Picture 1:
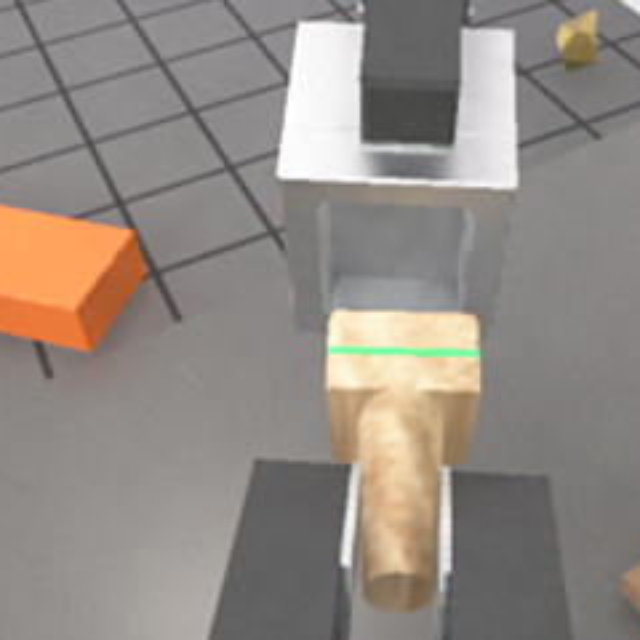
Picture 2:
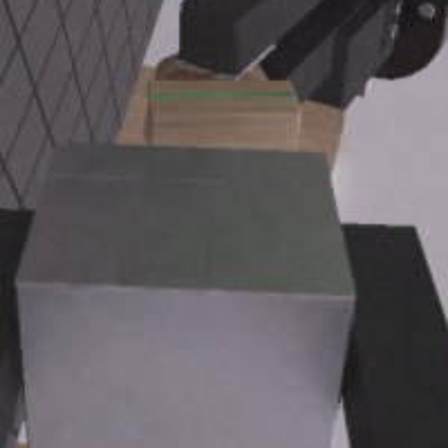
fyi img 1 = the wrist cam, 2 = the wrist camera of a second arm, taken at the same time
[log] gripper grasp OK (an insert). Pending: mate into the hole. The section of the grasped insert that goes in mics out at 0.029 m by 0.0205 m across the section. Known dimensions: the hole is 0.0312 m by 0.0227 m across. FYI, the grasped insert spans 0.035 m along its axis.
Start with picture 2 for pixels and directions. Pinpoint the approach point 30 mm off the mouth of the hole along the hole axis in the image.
(190, 138)
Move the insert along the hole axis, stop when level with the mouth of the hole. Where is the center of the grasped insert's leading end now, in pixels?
(225, 224)
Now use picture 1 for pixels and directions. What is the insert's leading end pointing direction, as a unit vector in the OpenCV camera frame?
[0.03, -0.88, 0.48]
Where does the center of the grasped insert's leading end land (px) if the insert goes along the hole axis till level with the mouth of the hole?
(407, 244)
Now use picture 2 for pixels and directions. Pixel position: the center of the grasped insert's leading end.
(223, 157)
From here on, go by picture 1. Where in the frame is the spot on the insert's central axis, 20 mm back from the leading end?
(399, 484)
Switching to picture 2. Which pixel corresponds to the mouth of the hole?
(186, 232)
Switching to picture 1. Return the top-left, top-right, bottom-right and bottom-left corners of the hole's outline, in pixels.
(322, 205), (469, 212), (456, 321), (329, 315)
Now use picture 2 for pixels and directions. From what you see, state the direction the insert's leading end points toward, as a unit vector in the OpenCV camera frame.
[0.06, 0.47, -0.88]
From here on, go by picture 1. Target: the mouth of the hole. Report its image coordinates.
(394, 267)
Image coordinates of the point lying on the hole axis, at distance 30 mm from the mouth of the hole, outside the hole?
(385, 430)
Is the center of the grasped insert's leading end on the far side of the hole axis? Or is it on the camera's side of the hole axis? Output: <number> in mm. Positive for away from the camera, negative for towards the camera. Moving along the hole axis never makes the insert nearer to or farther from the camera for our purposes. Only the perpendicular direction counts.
-6.6
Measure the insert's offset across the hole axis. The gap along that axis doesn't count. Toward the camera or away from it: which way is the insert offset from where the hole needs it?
Toward
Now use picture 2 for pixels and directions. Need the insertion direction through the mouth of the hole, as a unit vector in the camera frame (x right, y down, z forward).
[-0.03, 0.44, -0.90]
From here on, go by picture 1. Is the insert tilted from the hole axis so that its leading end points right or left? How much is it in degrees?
2° left
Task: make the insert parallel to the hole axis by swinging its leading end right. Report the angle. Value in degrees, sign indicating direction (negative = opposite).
2
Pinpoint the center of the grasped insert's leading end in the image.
(401, 355)
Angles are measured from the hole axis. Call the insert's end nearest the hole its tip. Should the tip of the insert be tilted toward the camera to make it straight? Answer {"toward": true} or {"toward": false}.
{"toward": false}
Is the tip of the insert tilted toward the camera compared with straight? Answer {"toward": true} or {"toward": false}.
{"toward": true}
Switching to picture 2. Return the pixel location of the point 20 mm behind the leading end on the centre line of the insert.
(214, 102)
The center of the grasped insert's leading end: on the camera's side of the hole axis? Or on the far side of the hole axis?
camera's side
